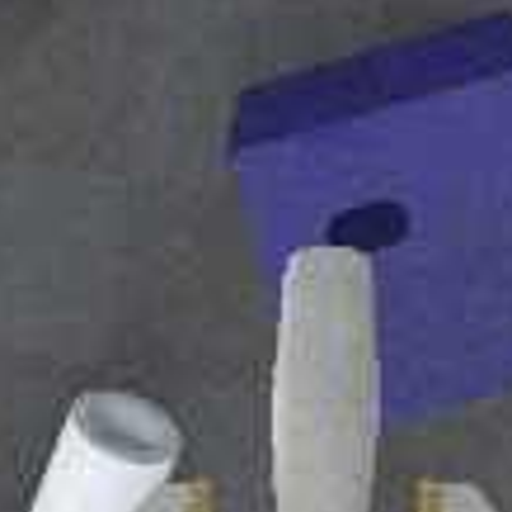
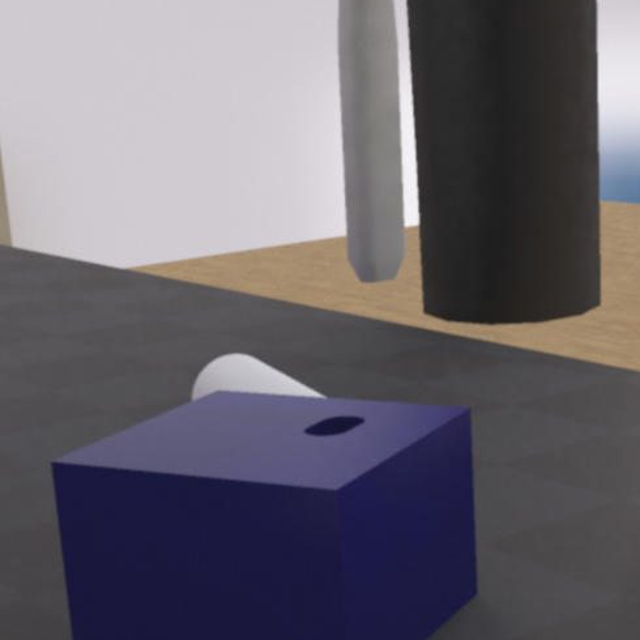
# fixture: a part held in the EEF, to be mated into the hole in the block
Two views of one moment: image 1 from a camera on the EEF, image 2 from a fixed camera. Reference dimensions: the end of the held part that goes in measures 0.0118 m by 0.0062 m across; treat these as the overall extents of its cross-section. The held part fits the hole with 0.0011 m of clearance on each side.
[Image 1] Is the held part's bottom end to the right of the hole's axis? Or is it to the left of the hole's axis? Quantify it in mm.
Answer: 6 mm left

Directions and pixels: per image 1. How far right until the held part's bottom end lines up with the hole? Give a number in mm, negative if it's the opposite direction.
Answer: 6

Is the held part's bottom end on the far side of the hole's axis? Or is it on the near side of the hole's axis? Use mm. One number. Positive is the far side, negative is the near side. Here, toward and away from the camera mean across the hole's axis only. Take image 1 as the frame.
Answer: -7

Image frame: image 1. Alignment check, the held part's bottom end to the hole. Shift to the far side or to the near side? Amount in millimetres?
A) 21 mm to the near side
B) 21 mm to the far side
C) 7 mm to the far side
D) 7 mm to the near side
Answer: C

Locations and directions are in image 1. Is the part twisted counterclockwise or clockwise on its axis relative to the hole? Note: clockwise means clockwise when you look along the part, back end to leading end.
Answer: Clockwise

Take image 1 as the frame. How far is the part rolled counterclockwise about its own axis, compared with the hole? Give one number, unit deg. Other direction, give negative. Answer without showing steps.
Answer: -17

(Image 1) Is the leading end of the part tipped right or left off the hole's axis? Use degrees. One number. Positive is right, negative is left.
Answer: 1
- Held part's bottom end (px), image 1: (329, 258)
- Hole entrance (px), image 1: (367, 228)
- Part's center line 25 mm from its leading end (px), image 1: (327, 344)
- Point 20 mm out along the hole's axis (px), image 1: (373, 282)
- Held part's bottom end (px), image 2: (377, 279)
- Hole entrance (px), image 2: (334, 425)
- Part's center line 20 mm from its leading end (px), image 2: (372, 162)
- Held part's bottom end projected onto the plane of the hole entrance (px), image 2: (385, 422)
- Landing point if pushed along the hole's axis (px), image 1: (327, 192)

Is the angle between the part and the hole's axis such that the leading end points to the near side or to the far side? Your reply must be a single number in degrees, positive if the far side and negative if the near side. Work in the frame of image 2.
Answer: -1

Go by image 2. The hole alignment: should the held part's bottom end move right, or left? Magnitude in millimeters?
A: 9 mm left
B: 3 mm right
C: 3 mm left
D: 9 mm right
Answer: A

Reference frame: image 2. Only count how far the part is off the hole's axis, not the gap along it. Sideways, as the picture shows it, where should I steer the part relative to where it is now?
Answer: Further left
